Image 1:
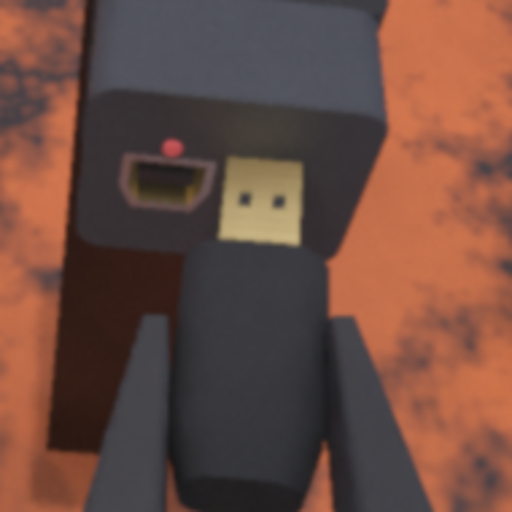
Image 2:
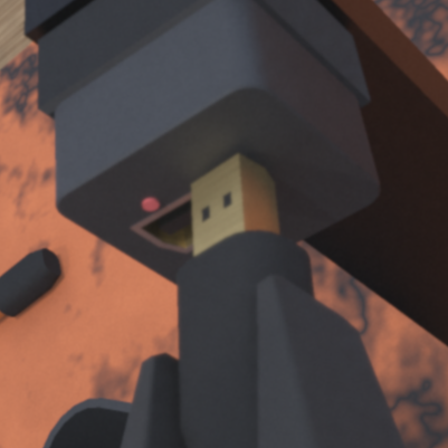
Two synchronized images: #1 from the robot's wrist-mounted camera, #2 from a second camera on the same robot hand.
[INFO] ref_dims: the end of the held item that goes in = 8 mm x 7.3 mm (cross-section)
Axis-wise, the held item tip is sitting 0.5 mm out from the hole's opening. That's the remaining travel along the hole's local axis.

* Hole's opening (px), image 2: (184, 226)

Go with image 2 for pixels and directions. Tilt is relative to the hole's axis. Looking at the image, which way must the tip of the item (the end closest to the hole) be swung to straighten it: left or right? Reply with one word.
left

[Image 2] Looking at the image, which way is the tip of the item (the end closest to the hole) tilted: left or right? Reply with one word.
right

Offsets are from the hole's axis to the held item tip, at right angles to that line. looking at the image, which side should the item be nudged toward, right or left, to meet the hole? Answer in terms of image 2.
left

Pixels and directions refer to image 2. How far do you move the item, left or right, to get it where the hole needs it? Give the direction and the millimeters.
7.0 mm left
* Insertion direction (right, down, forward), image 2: [-0.10, -0.74, 0.66]

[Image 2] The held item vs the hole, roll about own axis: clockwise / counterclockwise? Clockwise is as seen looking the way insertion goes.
Counterclockwise
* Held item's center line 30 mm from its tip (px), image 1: (244, 432)
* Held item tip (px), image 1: (263, 179)
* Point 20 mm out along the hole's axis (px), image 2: (200, 366)
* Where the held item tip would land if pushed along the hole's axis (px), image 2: (235, 176)
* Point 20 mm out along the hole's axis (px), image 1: (157, 342)
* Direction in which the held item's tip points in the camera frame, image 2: [-0.04, -0.78, 0.63]
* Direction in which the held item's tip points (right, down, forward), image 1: [0.10, -0.76, 0.65]
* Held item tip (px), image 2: (236, 179)

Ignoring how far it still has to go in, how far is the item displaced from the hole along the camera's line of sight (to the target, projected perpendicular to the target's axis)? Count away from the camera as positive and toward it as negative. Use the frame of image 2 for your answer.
-8.5 mm

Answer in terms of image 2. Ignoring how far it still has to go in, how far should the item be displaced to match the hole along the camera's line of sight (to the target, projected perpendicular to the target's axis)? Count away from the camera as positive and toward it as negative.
+8.5 mm
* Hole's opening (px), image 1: (165, 183)

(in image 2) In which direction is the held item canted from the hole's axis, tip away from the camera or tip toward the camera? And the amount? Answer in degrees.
Toward, 2 degrees
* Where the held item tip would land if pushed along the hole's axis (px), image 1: (263, 176)
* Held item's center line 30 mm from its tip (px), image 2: (253, 415)
